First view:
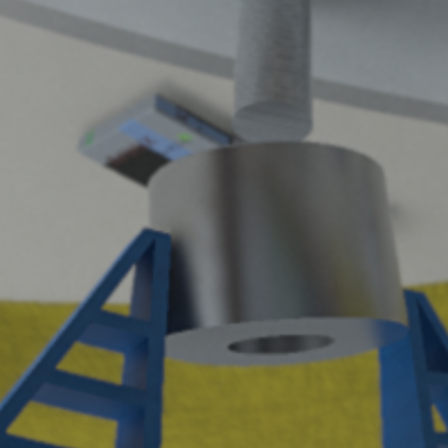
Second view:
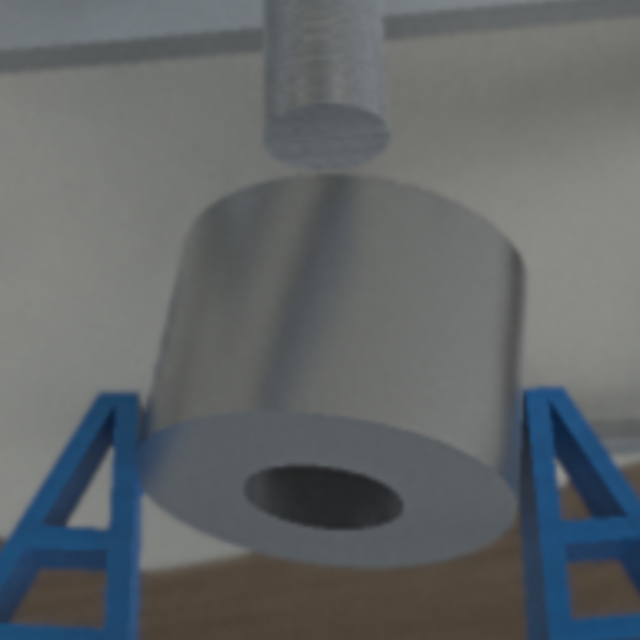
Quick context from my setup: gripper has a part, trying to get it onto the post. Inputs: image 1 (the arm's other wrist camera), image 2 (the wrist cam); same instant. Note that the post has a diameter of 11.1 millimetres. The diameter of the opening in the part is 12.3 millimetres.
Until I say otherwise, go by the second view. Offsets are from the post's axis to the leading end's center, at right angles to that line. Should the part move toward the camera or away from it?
toward
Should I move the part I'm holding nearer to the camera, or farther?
I should move it nearer.
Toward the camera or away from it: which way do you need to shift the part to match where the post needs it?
Toward
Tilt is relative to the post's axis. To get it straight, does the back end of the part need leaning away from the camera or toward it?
Away from the camera
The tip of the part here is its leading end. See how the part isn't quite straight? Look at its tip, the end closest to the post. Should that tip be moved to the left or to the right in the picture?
Left
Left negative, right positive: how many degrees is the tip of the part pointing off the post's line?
8.5°
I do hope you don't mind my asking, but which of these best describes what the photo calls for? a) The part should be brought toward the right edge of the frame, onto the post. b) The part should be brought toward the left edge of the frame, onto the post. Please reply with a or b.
b
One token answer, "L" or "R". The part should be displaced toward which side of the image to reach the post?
L
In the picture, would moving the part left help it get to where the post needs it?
Yes
